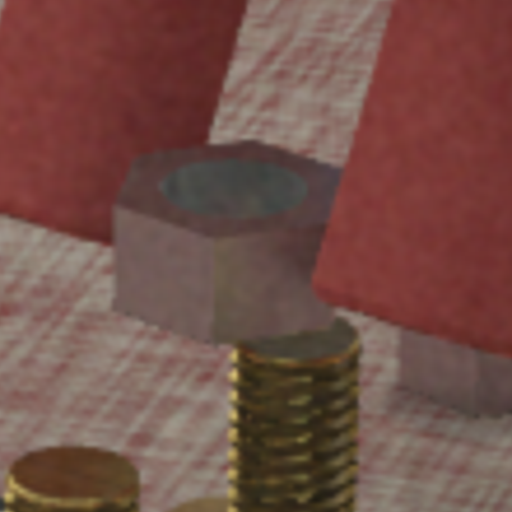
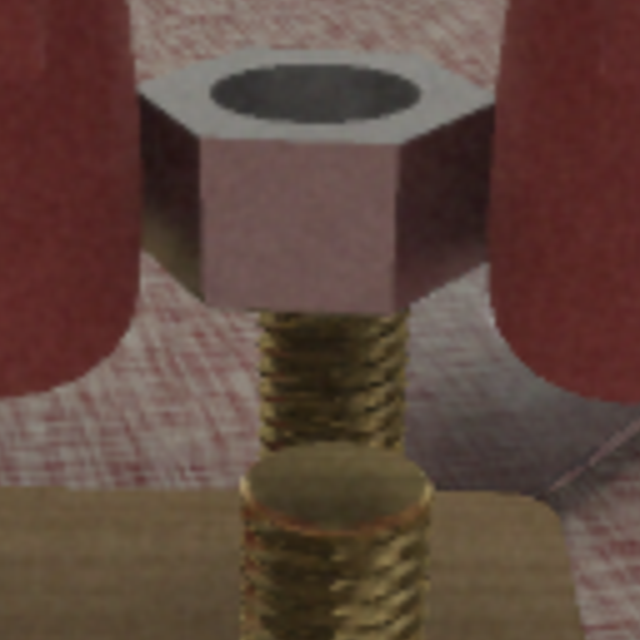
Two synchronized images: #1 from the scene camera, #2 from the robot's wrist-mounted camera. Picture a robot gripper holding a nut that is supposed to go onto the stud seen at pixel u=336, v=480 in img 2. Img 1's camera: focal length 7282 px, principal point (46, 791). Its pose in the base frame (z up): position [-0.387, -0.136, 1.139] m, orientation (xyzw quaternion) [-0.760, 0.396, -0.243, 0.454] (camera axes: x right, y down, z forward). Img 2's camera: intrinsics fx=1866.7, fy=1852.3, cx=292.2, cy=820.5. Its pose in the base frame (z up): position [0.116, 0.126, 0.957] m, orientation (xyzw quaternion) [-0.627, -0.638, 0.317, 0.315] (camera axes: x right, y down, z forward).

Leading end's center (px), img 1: (231, 296)
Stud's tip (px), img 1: (296, 333)
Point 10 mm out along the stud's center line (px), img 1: (300, 209)
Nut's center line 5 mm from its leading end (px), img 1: (233, 232)
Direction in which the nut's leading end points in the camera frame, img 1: [-0.01, 0.88, 0.47]
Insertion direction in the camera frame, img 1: [-0.01, 0.88, 0.47]
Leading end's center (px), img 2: (313, 258)
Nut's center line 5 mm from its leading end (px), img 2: (314, 162)
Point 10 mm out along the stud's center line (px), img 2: (340, 288)
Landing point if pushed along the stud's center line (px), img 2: (312, 390)
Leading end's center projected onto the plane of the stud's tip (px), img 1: (229, 388)
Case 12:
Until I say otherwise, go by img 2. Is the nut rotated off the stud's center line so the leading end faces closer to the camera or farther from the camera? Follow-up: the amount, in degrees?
0°
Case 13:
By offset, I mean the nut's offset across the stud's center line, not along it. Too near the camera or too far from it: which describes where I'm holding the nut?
Too far from it.
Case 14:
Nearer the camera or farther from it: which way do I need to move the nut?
Nearer the camera.
